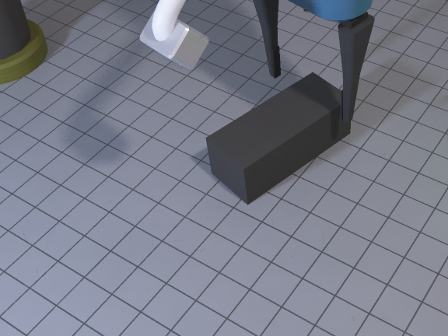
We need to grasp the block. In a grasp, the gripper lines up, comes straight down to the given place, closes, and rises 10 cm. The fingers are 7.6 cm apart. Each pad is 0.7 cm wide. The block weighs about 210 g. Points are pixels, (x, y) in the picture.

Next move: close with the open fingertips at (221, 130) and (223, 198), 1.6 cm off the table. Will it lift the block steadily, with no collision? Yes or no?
No
